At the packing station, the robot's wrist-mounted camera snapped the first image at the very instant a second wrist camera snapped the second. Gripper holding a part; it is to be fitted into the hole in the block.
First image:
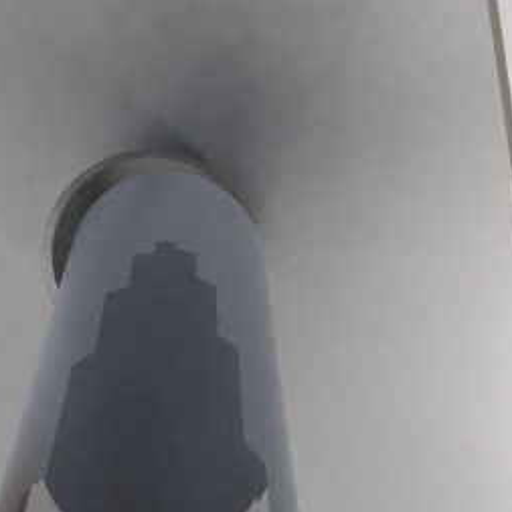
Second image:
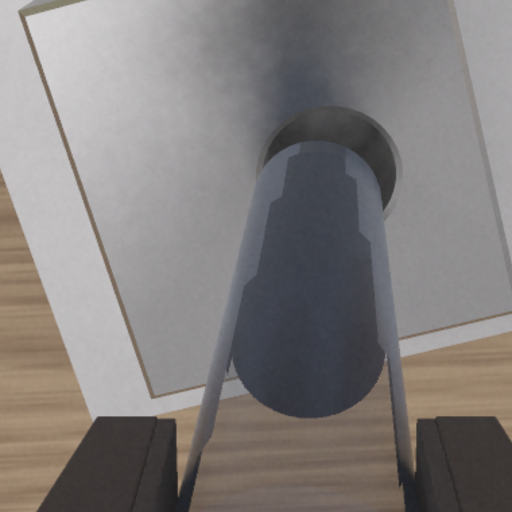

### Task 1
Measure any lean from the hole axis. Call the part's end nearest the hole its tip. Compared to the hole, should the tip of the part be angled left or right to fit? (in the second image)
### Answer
Left.
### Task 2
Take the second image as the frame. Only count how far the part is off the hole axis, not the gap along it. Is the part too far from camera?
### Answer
Yes
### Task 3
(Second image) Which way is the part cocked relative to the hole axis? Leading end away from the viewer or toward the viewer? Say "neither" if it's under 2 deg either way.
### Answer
neither
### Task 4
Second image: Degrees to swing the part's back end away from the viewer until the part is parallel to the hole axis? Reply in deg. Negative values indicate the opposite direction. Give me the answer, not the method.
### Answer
0.9
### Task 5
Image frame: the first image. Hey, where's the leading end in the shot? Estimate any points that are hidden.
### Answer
x=167, y=265
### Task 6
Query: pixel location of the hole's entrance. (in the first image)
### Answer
x=150, y=260
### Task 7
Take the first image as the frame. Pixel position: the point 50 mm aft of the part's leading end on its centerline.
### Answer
x=156, y=407
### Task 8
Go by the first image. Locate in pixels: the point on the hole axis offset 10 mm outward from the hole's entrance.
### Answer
x=145, y=280
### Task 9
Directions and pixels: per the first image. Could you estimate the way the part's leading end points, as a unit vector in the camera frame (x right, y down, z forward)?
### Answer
[0.02, -0.36, 0.93]
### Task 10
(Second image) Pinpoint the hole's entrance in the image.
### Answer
x=329, y=177
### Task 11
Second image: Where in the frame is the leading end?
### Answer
x=317, y=200
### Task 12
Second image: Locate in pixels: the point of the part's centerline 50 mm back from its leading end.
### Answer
x=310, y=315
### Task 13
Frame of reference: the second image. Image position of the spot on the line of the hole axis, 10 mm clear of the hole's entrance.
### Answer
x=331, y=194
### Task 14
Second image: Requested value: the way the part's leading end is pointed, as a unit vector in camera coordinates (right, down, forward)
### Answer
[0.04, -0.29, 0.96]
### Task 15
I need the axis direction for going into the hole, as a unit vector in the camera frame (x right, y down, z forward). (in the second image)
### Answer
[0.00, -0.30, 0.95]
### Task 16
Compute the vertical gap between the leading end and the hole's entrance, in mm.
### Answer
8.8 mm
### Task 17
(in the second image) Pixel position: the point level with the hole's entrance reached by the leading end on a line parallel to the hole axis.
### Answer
x=316, y=185
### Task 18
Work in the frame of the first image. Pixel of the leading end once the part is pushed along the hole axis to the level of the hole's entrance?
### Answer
x=171, y=248
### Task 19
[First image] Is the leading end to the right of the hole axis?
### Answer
yes
